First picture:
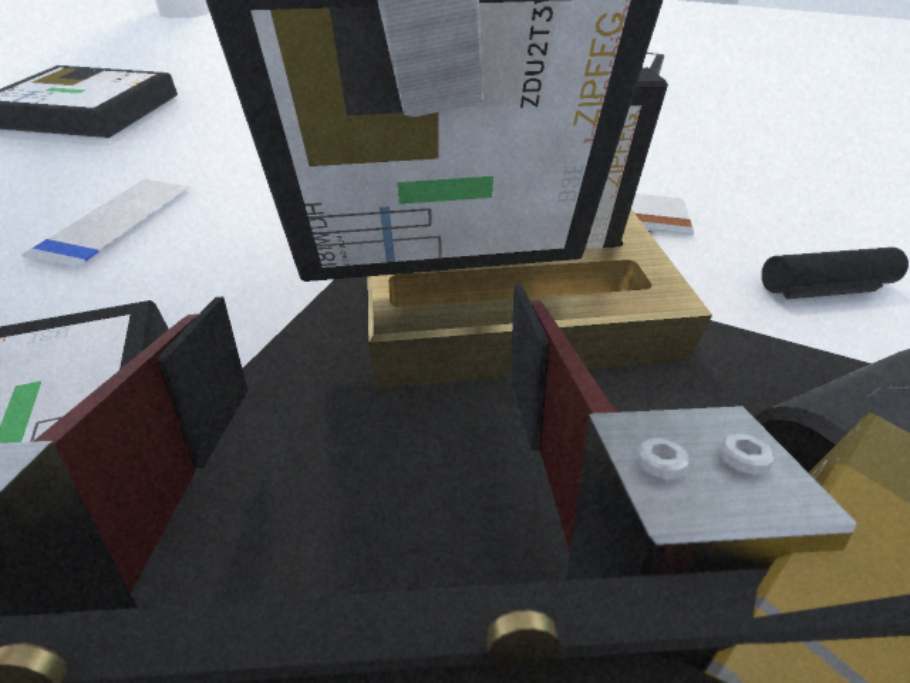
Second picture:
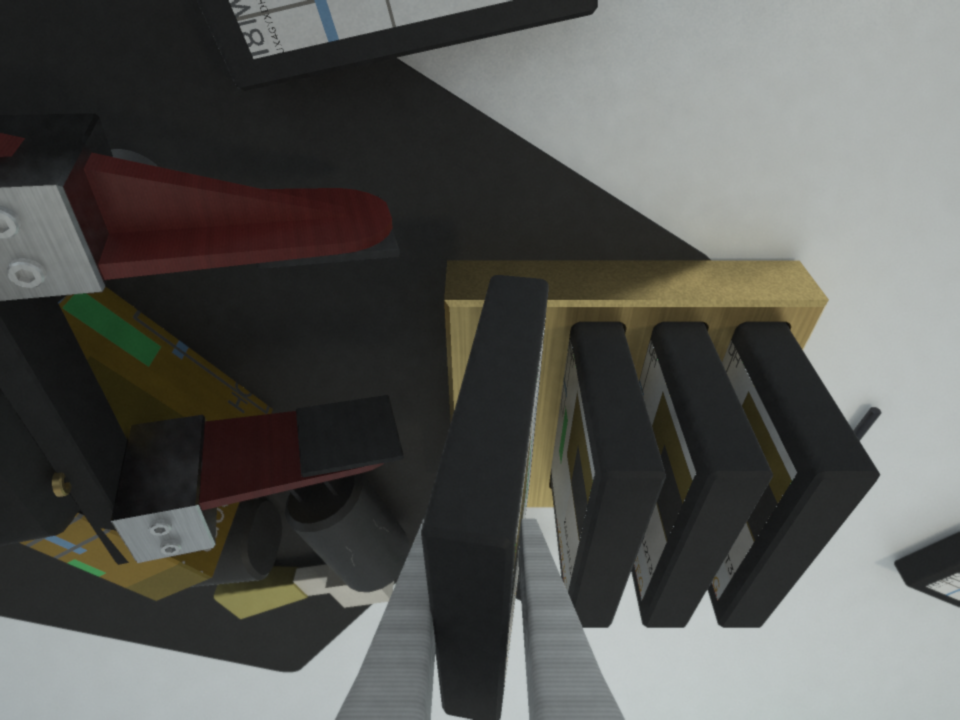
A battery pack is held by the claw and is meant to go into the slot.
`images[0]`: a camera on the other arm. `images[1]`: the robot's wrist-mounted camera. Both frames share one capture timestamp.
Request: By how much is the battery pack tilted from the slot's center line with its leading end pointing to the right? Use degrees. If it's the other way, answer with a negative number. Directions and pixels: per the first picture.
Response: -1
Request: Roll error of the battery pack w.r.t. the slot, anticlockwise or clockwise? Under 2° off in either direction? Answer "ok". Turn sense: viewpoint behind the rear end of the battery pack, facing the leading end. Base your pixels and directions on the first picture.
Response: ok
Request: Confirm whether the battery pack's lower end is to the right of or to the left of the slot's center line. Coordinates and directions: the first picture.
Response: left
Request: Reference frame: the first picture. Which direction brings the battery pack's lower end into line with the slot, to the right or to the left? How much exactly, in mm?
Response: right, 20.1 mm
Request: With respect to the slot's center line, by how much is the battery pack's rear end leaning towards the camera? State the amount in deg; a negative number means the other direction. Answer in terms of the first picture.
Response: 9
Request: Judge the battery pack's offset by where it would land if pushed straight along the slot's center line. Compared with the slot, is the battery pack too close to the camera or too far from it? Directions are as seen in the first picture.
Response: Too close
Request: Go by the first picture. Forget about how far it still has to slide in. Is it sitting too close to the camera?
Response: Yes
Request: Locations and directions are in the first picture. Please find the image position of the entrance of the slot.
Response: (520, 282)
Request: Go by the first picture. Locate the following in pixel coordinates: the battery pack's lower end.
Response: (442, 255)
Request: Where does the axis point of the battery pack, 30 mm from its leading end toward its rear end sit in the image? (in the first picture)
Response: (442, 142)
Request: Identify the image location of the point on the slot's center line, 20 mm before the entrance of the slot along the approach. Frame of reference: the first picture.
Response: (530, 214)
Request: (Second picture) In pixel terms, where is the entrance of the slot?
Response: (511, 418)
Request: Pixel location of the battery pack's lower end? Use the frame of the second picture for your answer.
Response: (513, 393)
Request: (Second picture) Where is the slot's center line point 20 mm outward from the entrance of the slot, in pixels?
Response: (514, 477)
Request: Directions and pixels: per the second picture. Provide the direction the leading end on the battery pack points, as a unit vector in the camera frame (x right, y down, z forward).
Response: [0.16, -0.65, 0.74]
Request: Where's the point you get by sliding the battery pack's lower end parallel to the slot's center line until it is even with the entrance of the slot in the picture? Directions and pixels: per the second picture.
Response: (511, 363)
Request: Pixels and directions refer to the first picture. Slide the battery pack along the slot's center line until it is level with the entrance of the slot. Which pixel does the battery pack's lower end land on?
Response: (442, 288)
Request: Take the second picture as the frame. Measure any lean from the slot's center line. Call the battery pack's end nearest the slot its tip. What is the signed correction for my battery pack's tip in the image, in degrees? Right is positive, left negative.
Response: -9°
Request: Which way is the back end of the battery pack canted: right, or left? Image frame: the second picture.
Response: It's canted left.
